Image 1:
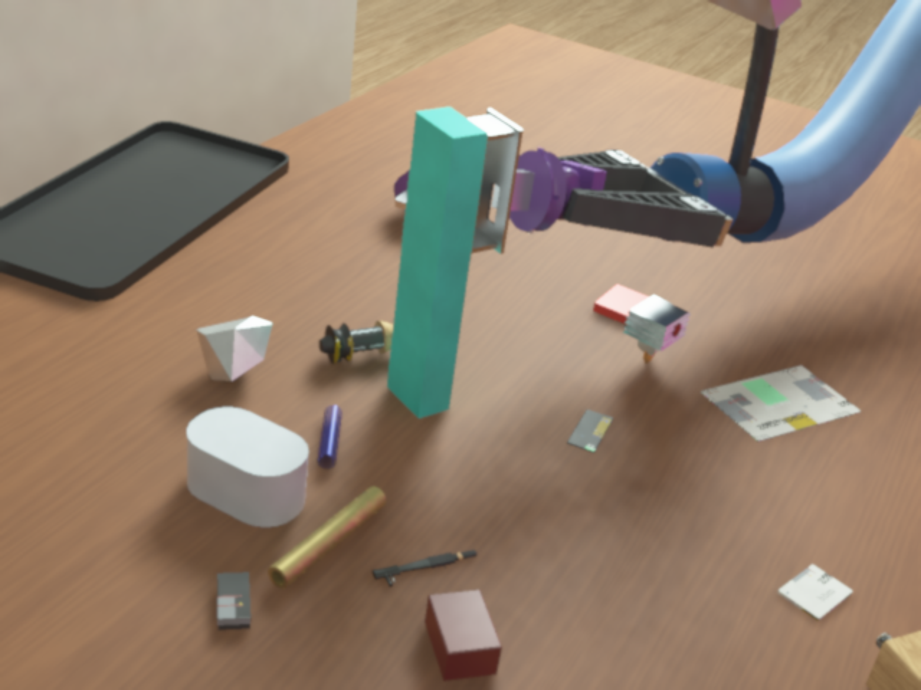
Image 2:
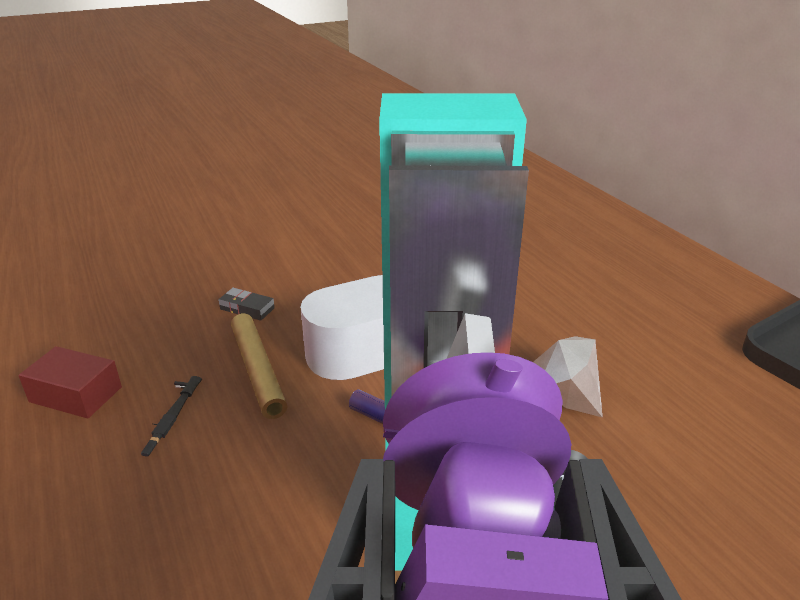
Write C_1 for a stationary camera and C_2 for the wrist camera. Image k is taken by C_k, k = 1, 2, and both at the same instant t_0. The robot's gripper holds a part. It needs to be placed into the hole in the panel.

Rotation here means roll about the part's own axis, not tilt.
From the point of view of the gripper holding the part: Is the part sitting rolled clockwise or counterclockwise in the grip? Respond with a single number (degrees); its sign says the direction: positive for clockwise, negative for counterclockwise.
12.5
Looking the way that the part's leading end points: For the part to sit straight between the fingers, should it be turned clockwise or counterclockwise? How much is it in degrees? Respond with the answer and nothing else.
Counterclockwise, 12.5°
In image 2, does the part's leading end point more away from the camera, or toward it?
Away
